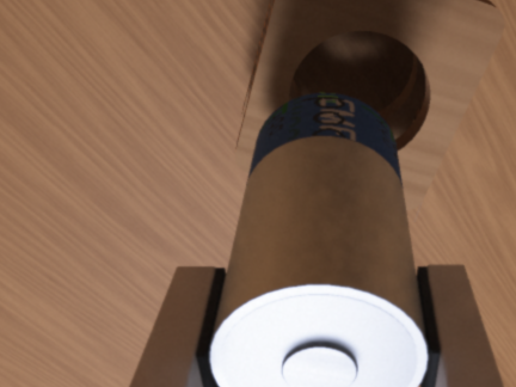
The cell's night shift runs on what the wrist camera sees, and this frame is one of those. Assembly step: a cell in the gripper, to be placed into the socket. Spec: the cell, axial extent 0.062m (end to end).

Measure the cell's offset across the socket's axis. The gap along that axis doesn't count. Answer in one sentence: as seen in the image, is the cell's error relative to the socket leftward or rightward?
Its error is leftward.
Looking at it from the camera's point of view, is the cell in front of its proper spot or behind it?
behind
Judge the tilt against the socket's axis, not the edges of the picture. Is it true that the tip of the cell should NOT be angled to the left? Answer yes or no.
no
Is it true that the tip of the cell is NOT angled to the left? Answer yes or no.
yes
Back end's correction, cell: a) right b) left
a
